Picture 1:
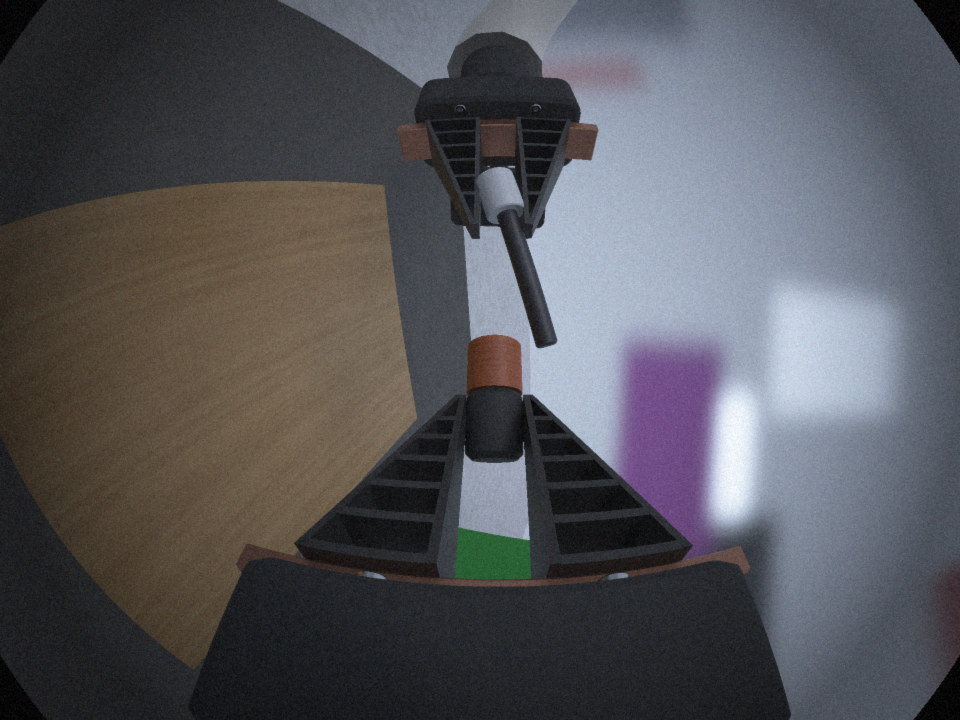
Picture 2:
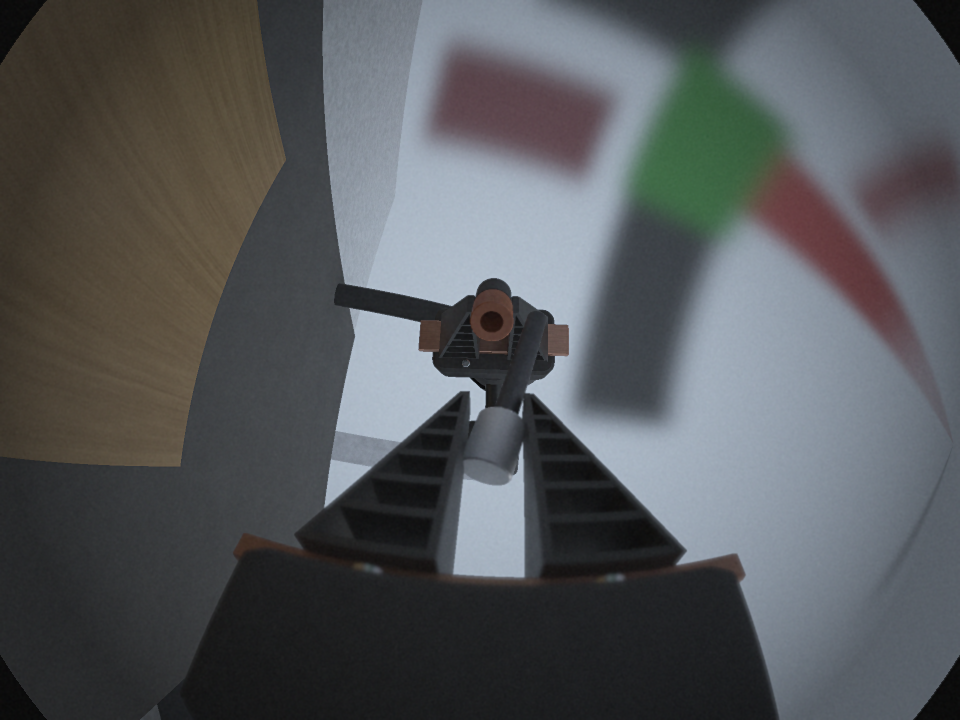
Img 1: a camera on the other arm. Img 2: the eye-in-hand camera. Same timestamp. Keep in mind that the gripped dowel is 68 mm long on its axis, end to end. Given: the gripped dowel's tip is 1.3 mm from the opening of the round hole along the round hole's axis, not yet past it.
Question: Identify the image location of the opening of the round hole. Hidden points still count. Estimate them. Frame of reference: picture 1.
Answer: (494, 346)
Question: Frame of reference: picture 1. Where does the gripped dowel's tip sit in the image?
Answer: (547, 345)
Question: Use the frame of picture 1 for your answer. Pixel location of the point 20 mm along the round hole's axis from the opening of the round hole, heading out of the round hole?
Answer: (494, 293)
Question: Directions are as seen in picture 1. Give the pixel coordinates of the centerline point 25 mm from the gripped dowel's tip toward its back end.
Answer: (526, 276)
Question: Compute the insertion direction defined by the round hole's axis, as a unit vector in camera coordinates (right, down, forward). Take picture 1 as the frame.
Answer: [-0.01, 0.92, -0.38]
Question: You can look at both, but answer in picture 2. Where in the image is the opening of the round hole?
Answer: (491, 322)
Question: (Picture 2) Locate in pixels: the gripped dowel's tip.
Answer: (537, 317)
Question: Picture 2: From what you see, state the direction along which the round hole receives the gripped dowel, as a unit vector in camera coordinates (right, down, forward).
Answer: [0.06, -0.48, 0.88]
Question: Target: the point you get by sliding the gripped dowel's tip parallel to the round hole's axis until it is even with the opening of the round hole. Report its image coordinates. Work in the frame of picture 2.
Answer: (536, 316)
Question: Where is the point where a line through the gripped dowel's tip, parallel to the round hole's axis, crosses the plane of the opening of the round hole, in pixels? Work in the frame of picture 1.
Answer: (547, 349)
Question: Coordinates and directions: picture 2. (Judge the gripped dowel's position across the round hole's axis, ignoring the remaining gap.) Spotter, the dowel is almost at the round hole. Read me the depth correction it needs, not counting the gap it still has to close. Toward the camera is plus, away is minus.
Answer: -0.9 mm
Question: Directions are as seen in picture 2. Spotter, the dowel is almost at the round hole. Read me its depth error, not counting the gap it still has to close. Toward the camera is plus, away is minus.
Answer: +0.9 mm
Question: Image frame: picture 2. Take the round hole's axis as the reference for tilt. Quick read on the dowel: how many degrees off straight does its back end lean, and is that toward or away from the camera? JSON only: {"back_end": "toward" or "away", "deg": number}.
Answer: {"back_end": "away", "deg": 15}
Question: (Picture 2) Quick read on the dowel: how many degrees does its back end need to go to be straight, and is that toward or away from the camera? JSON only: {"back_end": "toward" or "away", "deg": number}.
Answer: {"back_end": "toward", "deg": 15}
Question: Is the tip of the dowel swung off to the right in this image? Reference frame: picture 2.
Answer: Yes.
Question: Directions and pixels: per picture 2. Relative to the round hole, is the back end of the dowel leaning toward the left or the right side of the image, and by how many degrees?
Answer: Toward the left side, 17 degrees
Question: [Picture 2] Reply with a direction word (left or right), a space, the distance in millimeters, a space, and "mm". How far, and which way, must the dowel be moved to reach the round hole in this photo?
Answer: left 17.9 mm
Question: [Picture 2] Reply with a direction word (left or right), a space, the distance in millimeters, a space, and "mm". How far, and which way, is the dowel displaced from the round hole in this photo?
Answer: right 17.9 mm
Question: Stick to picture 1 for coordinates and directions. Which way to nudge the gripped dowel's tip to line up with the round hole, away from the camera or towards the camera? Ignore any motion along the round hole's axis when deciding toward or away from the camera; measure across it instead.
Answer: towards
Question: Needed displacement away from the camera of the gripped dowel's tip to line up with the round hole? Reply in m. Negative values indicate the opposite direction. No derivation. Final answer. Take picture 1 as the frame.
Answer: -0.0044
